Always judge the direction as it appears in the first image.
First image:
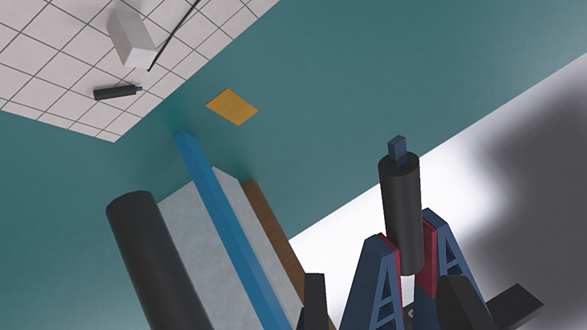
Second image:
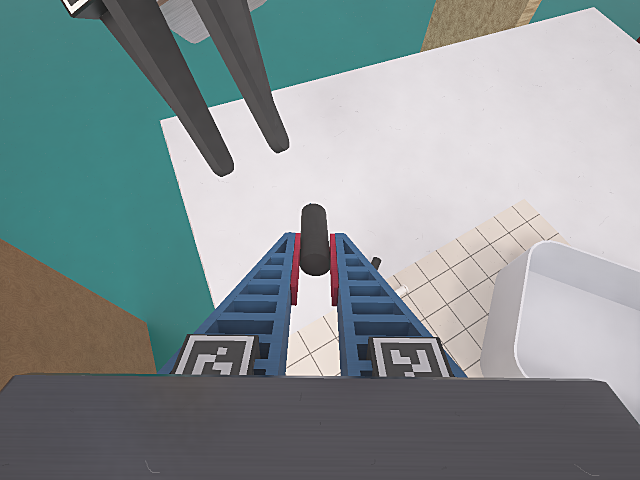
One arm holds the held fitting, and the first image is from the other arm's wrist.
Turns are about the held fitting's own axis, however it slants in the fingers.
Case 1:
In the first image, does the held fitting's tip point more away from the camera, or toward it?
toward
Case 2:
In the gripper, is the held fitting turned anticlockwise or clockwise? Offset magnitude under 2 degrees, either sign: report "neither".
anticlockwise
